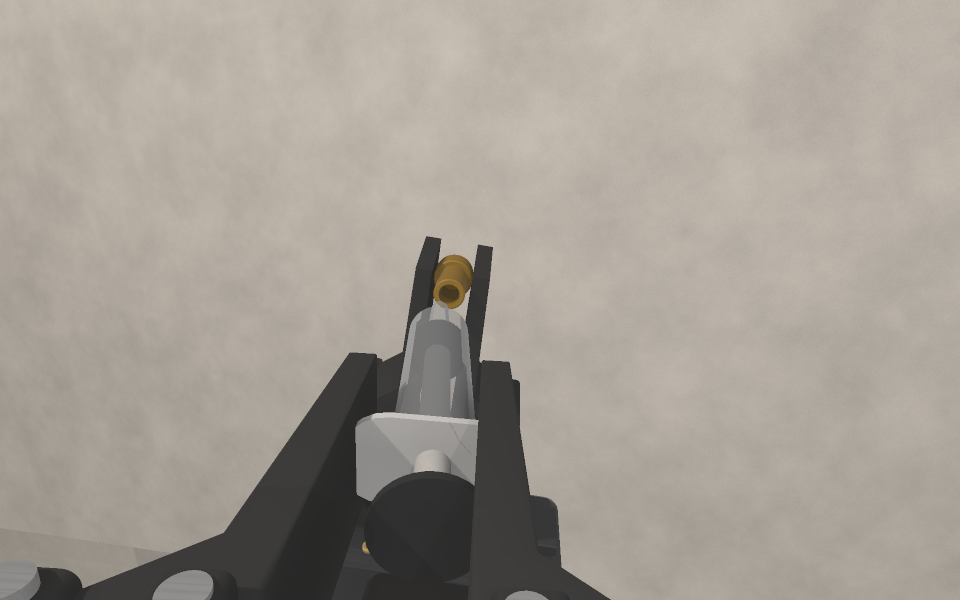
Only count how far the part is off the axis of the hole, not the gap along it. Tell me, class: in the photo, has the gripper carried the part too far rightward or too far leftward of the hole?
It has carried it too far leftward.

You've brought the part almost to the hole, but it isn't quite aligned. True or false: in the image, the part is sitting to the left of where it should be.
True

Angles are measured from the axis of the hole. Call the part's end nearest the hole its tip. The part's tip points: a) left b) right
a

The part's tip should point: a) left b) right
b

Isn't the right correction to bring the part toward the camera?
Yes

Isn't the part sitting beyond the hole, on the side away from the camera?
Yes
